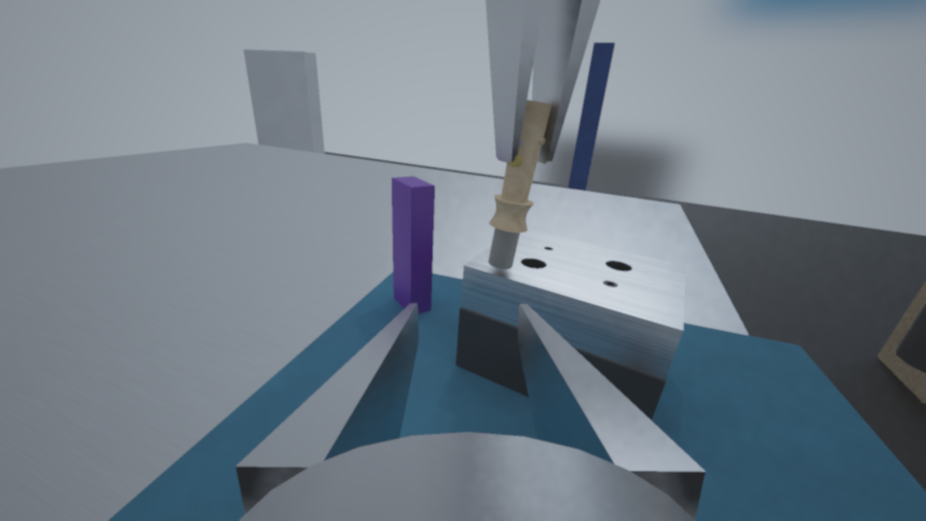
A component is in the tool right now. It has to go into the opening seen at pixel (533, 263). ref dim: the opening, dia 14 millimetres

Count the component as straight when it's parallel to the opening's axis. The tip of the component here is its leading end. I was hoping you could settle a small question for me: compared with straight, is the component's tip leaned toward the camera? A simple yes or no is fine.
Yes
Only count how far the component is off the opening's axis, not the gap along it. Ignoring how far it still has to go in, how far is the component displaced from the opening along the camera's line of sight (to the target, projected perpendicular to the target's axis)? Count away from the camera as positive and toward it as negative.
-15 mm
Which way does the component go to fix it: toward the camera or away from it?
Away from the camera, 15 mm.
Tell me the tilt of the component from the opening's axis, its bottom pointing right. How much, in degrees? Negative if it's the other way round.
-5
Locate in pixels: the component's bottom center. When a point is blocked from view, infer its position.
(500, 264)
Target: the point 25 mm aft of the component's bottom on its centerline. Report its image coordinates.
(509, 220)
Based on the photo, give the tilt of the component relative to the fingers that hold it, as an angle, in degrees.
6
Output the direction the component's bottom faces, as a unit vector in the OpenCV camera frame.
[-0.15, 0.91, 0.38]
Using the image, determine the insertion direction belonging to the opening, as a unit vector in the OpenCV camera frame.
[-0.06, 0.91, 0.41]
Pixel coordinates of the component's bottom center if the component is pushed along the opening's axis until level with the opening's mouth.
(499, 269)
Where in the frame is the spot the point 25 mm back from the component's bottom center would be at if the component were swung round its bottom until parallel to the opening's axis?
(505, 220)
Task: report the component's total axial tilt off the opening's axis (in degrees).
6
